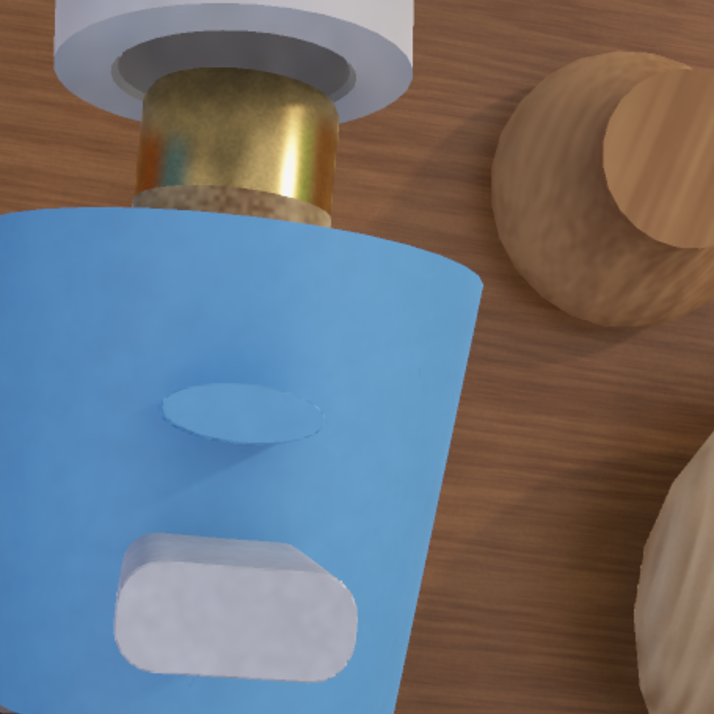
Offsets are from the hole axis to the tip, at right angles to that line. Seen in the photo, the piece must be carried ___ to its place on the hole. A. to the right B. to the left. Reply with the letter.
B

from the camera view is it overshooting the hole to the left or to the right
to the right

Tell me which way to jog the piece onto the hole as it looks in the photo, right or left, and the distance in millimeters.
Left, 0.7 millimeters

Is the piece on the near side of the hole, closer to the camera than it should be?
No

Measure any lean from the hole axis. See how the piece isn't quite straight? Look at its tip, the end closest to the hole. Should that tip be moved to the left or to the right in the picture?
Left

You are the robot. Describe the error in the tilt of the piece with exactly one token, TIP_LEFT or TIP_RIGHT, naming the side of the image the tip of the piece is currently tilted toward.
TIP_RIGHT

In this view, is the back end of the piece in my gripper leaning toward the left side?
Yes
